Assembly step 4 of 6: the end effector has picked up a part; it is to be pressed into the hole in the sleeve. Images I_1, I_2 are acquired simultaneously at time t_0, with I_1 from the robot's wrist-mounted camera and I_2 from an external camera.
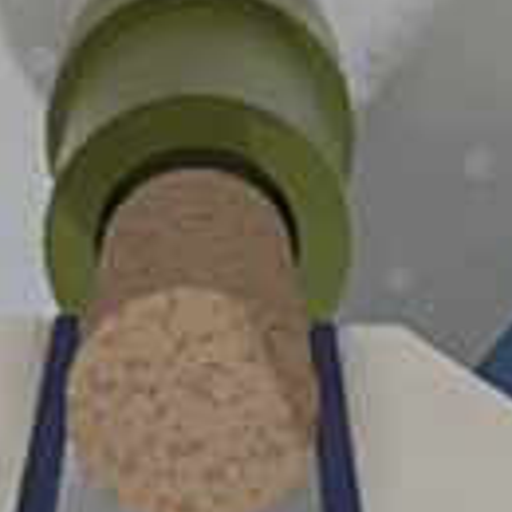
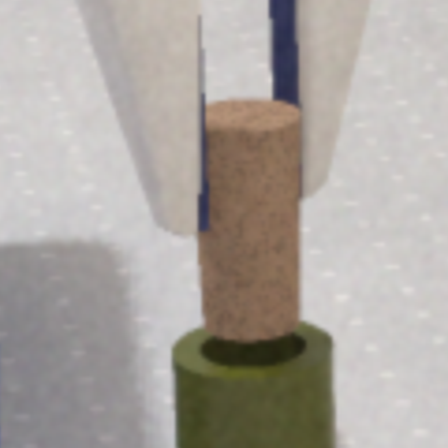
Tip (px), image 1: (196, 261)
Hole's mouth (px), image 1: (197, 245)
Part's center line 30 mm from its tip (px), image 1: (192, 399)
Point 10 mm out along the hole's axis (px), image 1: (196, 285)
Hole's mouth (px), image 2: (253, 347)
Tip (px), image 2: (252, 322)
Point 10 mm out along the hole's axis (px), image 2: (250, 283)
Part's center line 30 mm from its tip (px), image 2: (244, 128)
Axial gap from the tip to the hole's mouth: 0.39 cm
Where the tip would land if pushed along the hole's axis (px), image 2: (253, 347)
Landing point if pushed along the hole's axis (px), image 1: (197, 245)

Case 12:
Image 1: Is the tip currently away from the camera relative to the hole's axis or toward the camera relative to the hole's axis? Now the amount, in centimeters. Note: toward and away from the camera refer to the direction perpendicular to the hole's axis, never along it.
0.00 cm
